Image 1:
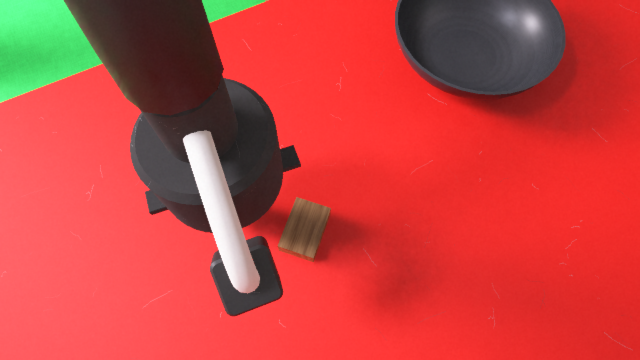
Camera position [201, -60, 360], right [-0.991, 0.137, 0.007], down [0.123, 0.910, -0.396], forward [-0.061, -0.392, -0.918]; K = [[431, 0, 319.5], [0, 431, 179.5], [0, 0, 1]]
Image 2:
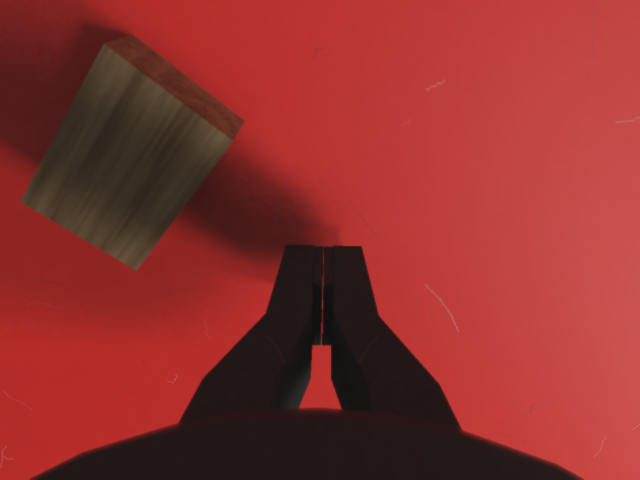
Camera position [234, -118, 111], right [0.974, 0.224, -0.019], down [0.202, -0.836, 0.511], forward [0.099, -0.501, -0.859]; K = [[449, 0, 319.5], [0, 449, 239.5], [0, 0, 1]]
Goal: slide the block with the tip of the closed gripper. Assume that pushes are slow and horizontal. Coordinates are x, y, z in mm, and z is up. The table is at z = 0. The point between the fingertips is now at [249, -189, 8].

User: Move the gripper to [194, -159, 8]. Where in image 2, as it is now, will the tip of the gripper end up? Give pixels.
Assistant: [120, 129]

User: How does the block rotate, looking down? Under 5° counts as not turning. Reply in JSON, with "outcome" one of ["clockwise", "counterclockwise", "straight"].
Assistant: {"outcome": "counterclockwise"}
